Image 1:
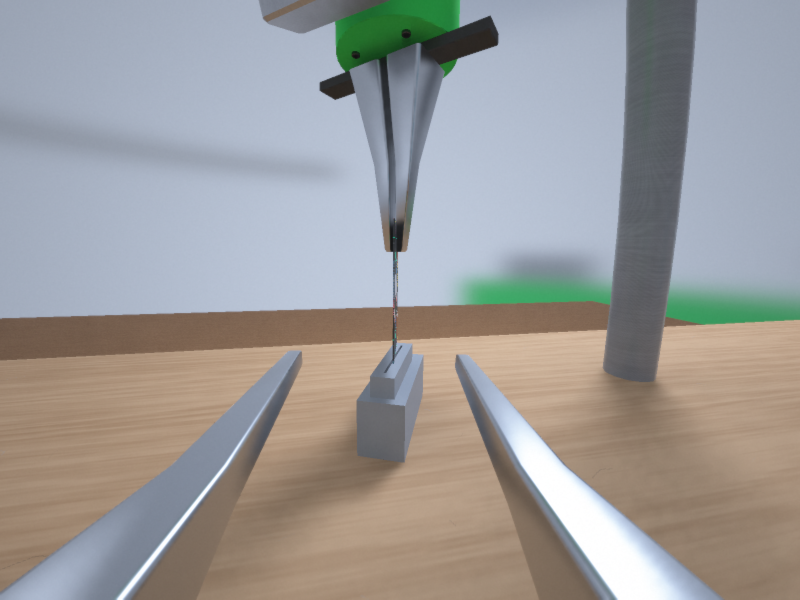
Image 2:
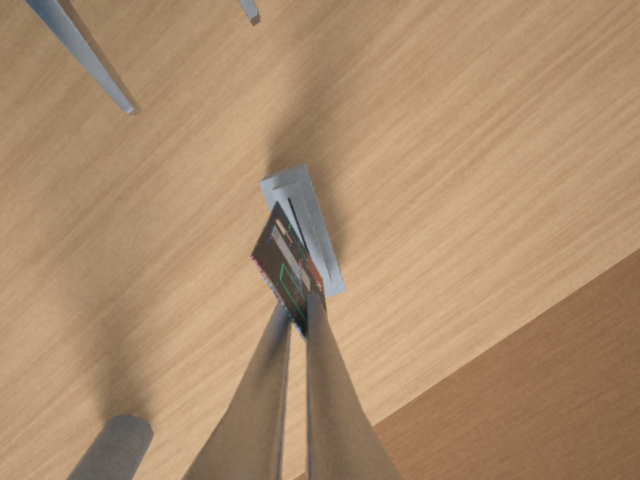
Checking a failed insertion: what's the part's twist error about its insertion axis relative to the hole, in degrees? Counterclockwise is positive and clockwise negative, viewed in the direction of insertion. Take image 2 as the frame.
10°

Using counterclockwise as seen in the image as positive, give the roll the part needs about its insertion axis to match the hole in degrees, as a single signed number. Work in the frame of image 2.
-10

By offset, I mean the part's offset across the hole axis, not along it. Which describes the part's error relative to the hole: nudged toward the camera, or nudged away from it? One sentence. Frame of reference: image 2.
It's nudged toward the camera.

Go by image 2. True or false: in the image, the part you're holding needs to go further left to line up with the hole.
False

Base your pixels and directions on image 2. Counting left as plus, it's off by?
1.9 mm

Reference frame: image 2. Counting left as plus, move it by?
-1.9 mm

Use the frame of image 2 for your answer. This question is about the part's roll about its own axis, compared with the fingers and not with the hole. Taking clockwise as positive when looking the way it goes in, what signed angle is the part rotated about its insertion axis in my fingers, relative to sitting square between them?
-30°
